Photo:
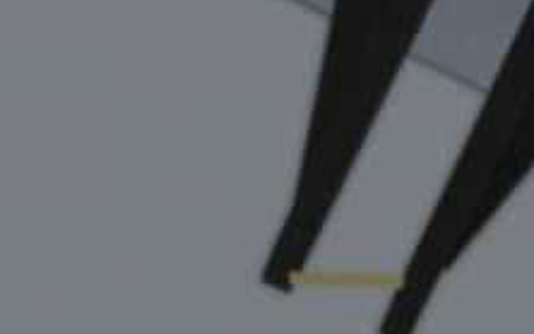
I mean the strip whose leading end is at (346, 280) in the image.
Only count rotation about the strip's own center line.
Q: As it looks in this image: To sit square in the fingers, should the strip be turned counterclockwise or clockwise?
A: Clockwise
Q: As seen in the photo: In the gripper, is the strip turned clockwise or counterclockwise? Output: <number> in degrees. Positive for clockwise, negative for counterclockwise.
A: -22
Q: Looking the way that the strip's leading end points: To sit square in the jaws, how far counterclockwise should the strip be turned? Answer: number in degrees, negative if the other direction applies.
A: 22
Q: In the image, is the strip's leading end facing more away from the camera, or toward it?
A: Toward
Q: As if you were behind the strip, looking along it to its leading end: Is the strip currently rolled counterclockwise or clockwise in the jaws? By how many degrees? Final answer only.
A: Clockwise, 22 degrees
